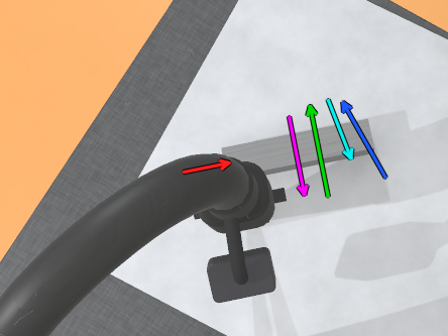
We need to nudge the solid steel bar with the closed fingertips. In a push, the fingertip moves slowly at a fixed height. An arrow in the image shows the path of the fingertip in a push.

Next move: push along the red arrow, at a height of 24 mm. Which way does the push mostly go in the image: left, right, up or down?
right

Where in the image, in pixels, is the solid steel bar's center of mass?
[298, 150]

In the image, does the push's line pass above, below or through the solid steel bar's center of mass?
Through it

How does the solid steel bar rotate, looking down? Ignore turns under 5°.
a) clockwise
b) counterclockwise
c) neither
c
